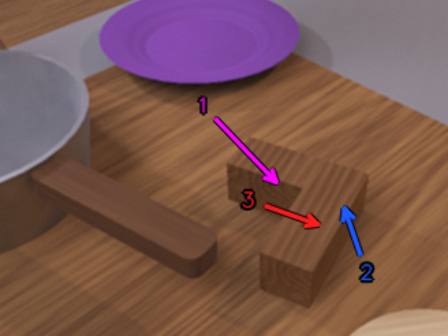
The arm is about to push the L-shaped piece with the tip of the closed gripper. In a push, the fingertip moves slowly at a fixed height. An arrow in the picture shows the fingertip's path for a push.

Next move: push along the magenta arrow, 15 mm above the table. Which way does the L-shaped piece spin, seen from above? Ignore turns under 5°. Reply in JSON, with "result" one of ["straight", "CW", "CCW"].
{"result": "straight"}
